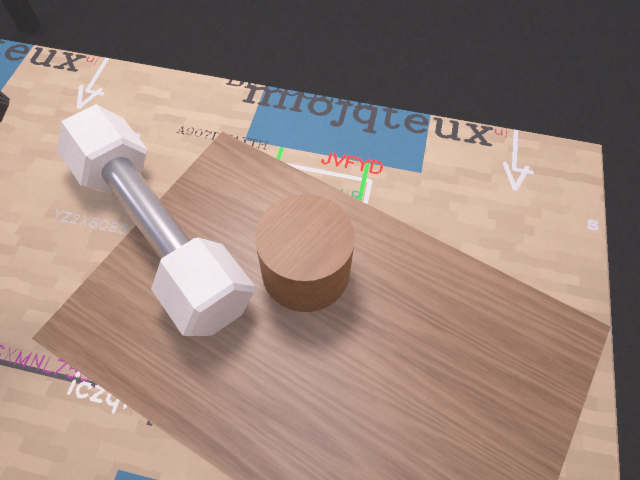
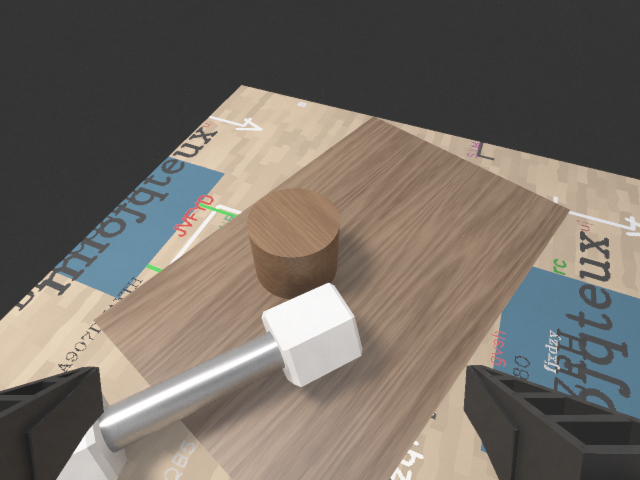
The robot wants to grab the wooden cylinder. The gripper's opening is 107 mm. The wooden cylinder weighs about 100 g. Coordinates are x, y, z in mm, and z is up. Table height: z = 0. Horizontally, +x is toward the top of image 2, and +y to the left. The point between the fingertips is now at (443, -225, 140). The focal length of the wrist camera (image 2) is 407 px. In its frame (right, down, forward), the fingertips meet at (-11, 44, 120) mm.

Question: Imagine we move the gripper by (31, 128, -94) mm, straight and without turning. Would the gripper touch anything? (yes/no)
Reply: no

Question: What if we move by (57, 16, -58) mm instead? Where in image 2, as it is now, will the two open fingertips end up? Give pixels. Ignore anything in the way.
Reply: (157, 315) and (374, 314)

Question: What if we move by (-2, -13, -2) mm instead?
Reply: (146, 399) and (507, 398)

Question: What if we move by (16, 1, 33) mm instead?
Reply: (67, 280) and (483, 278)

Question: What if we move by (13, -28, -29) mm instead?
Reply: (222, 383) and (511, 382)

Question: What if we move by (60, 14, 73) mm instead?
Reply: (6, 46) and (435, 46)

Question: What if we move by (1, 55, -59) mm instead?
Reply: (26, 436) and (288, 435)

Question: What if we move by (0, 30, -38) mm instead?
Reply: (62, 425) and (354, 424)
